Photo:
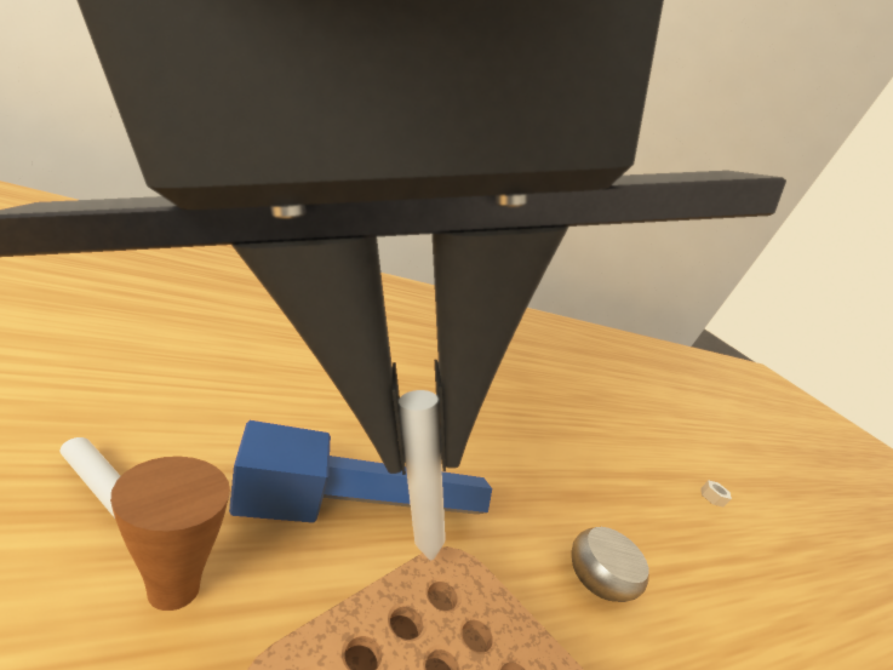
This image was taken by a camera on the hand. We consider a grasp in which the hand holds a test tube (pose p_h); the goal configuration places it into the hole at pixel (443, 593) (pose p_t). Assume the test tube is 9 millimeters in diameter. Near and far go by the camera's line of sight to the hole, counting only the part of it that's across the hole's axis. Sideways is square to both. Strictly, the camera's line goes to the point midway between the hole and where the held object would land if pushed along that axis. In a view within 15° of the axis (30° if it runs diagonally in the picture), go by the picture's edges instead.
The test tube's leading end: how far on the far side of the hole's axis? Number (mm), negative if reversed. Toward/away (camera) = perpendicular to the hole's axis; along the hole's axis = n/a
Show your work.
Tip at [431, 557], hole at [443, 593]
Gap along the axis ≈ 7.3 mm
Pushed straight in, it lands at [423, 571]
Its miss has a component of 8.6 px to the far side
Scale that way ≈ 2.68 px/mm
Offset = 8.6 / 2.68 = 3.2 mm
Answer: 3.2

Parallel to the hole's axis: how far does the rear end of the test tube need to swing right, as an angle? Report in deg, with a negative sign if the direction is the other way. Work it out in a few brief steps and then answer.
Tip at [431, 557]
50 mm back along its center line: [419, 419]
If it were straight, that would be at [498, 431]
The difference has a component of 72.6 px left
At about 4.18 px/mm, that's 72.6 / 4.18 = 17.4 mm
Its rear end leans asin(17.4 / 50) = 20° that way, so its tip points right
Answer: 20

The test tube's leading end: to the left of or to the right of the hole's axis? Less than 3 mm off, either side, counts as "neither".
Left
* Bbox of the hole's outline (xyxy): [428, 579, 458, 608]
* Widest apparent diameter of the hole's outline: 32 px
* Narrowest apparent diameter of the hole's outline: 26 px
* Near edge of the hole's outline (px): [437, 605]
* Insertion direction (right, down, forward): [-0.35, 0.76, 0.55]
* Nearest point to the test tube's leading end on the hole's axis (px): [452, 580]
